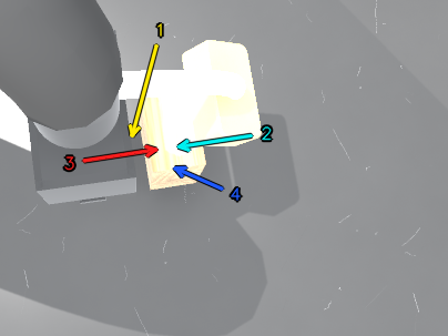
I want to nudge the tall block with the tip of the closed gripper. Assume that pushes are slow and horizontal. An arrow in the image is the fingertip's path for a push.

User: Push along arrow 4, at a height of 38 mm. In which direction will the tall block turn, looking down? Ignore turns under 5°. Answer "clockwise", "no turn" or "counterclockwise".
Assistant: clockwise
